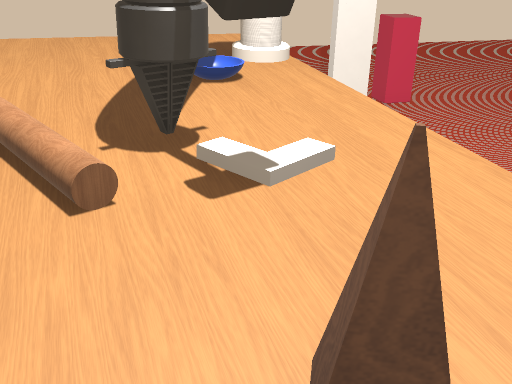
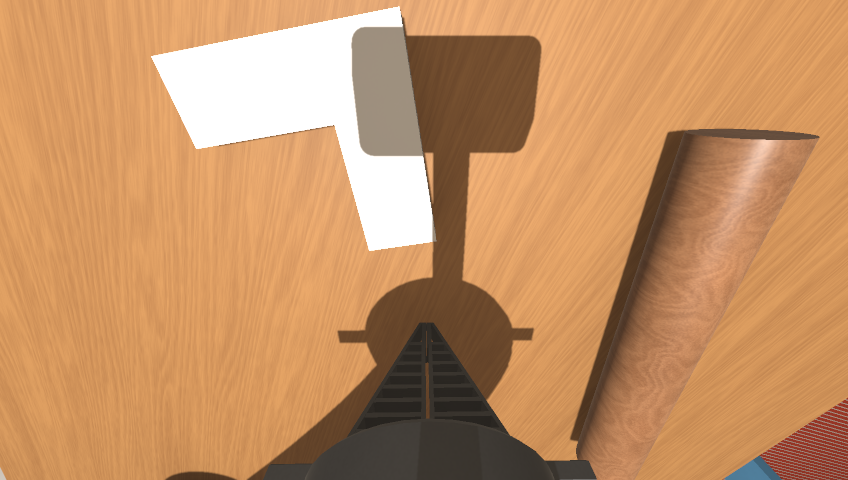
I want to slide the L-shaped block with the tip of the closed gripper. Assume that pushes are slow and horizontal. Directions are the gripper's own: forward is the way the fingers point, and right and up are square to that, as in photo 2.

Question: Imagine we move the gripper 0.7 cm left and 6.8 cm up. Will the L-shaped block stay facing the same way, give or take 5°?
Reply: No.

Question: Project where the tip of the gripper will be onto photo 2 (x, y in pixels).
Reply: [408, 210]

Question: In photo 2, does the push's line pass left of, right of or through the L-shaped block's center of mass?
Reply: Right of it
